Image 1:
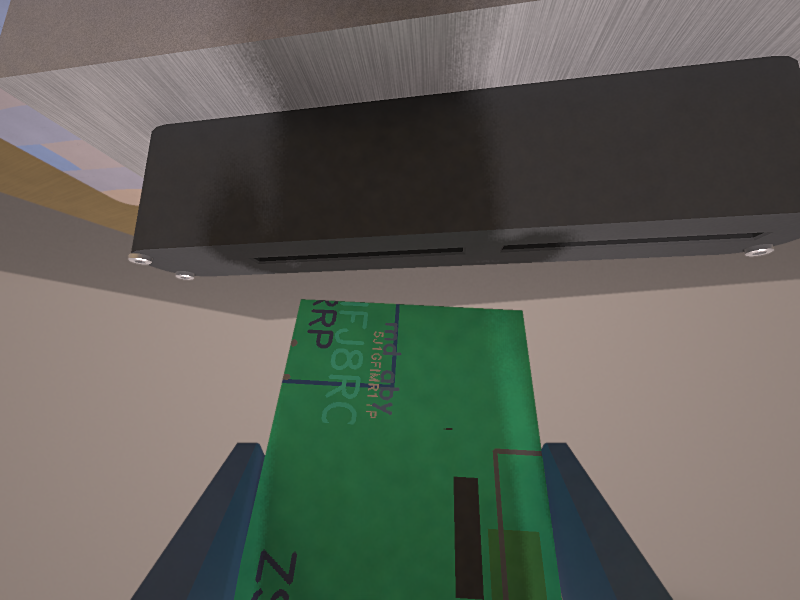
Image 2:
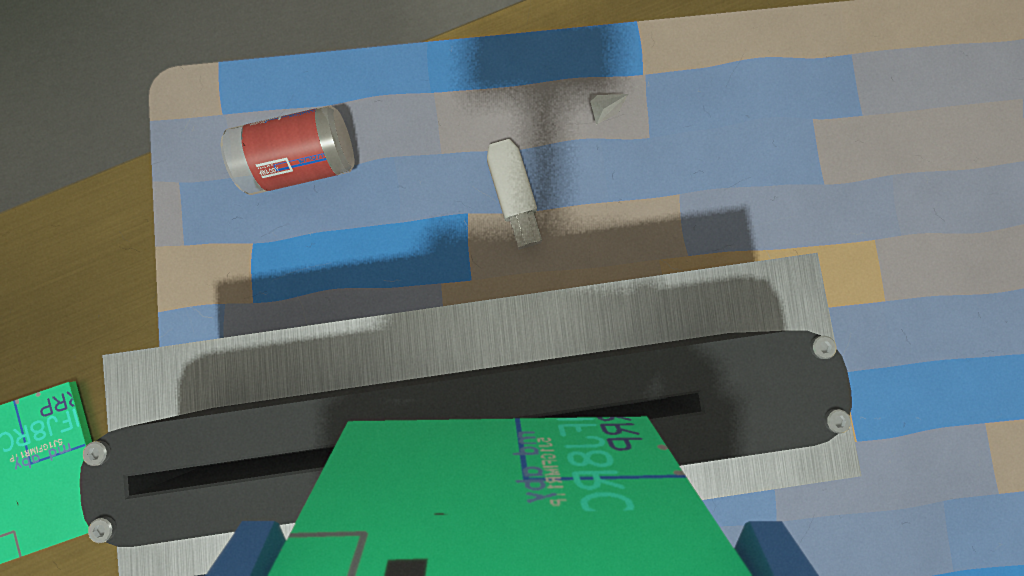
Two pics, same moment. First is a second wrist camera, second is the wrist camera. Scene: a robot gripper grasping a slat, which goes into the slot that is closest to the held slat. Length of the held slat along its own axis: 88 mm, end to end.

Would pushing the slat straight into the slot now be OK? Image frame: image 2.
No. Tilt the slat's tail end 3° to the left and 18° toward the top of the picture, pivoting on its leading end. Twist it 8° anticlockwise, as seen from its tail end. Move the slat 18.0 mm to the right and 0.9 mm toward the bottom of the picture. Then slide it straight in.
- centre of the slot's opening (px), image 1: (354, 256)
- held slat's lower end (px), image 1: (410, 307)
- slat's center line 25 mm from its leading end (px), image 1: (407, 386)
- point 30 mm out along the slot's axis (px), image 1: (352, 350)
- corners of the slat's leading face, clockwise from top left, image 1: (300, 298), (522, 309), (518, 316), (304, 305)
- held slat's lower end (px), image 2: (499, 427)
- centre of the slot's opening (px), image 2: (570, 421)
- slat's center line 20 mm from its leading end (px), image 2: (502, 473)
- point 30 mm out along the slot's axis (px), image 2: (584, 441)
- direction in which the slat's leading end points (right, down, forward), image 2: [-0.05, -0.21, 0.98]
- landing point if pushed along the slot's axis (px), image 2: (500, 418)
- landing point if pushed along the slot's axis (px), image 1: (410, 257)
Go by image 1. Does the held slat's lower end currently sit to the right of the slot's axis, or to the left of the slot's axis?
right
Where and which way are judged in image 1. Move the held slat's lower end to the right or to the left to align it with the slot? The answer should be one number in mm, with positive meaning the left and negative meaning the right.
18.0
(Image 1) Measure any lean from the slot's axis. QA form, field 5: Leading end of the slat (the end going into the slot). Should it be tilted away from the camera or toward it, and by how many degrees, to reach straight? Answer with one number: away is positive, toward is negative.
-18°
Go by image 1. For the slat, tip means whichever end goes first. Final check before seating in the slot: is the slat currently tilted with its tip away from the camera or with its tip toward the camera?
It is tilted with its tip 18° away from the camera.
